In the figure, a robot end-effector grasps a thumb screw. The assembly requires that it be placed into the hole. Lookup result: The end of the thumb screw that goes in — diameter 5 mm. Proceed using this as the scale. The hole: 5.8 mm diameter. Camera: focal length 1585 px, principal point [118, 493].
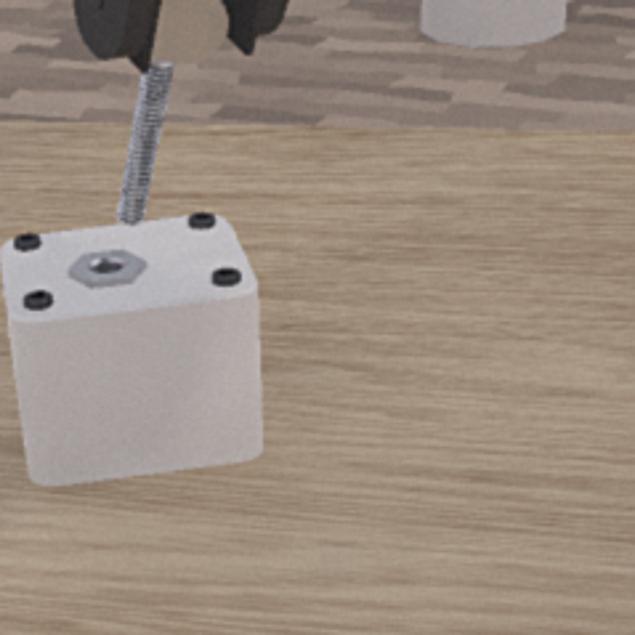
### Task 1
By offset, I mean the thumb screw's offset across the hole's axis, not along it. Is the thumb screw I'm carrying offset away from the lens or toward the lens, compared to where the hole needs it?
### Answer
It's offset toward the lens.
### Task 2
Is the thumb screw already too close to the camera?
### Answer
Yes
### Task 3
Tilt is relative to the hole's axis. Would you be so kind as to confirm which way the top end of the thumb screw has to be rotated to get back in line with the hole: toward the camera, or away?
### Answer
Away
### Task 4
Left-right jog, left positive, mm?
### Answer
4.7 mm
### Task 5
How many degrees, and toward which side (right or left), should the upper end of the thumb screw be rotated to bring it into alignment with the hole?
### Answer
12° to the left
